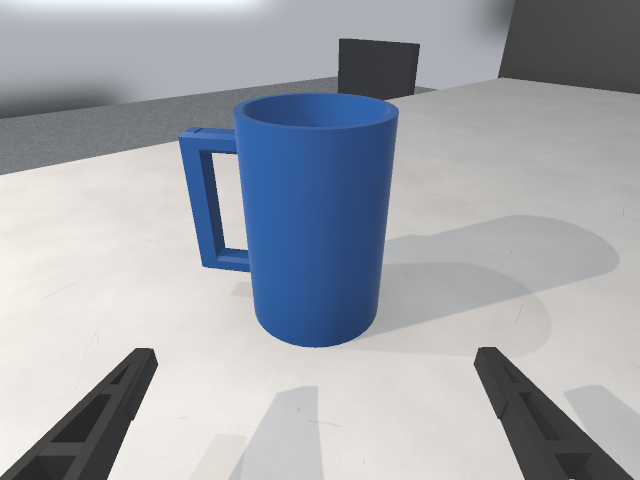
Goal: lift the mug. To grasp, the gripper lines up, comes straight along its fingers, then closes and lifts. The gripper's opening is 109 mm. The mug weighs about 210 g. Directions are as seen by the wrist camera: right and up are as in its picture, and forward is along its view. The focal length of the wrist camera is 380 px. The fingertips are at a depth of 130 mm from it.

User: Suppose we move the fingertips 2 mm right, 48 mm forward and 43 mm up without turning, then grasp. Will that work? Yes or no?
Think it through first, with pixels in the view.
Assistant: Open fingertips: (204, 233) and (438, 233)
Their height above the table: 50 mm
Way in: clear.
The fingers overlap it by 23 mm from their tips.
Width at the pads: 62 mm
Once gripped, the pads press on it about 20° from head-on.
Weight: about 210 g
Center of mass: (303, 227)
The pads can hold that.
Answer: Yes

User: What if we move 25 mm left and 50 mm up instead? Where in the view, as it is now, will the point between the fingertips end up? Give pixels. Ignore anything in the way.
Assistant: (243, 210)

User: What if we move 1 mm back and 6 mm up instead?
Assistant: (316, 339)

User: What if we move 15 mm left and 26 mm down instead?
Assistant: (272, 430)

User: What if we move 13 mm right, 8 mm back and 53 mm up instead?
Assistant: (356, 197)

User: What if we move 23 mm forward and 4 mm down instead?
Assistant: (317, 348)

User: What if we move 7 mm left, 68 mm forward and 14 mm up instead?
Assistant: (303, 288)
